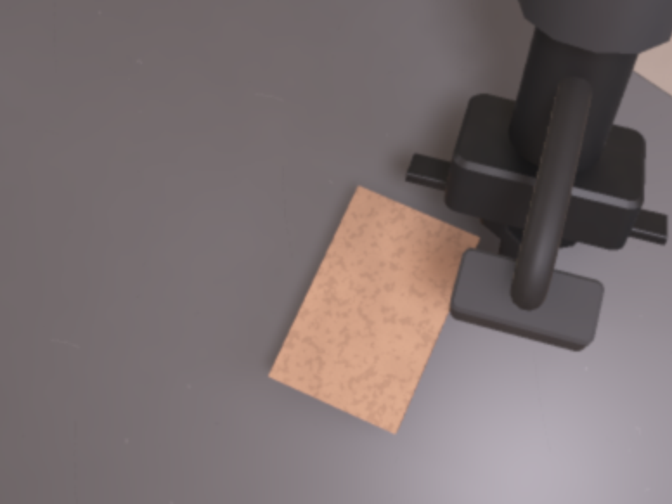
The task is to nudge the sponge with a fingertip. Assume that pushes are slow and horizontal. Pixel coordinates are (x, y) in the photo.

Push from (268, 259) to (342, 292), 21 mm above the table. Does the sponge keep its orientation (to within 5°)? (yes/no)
yes
